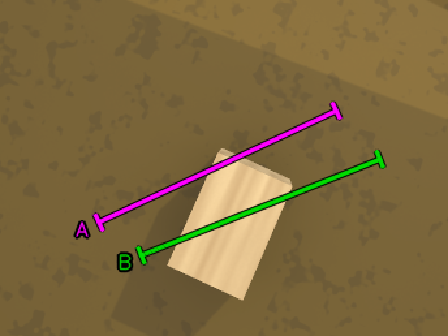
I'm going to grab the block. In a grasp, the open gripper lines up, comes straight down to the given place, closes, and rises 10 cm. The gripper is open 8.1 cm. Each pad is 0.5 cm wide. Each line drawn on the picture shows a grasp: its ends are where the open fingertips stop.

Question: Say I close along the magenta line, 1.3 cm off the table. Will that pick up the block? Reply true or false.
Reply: false
